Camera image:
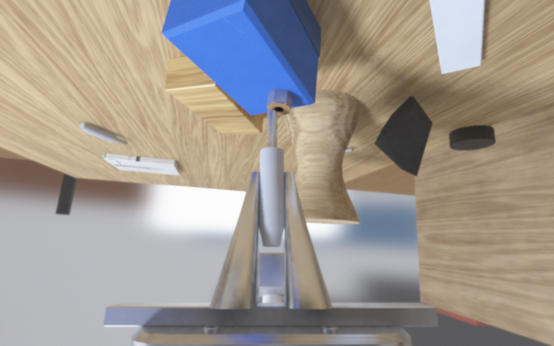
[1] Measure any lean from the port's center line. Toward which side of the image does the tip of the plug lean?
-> Left
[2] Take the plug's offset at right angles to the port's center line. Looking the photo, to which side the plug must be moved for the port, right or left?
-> Right
